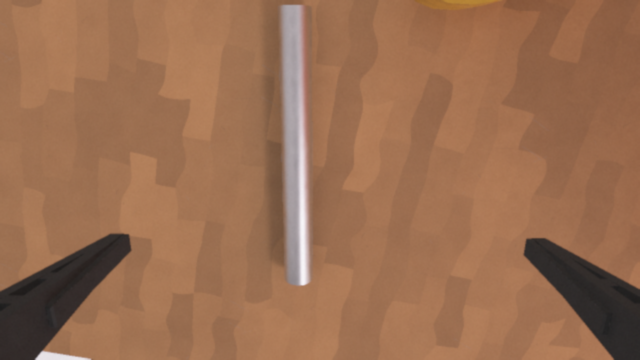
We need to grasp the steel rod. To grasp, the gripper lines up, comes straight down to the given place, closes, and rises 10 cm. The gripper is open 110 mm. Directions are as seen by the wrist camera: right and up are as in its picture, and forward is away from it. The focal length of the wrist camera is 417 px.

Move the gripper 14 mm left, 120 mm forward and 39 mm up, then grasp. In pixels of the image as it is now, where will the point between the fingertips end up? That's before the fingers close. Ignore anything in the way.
(297, 142)

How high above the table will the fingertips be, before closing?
8 mm

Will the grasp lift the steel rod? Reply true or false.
true
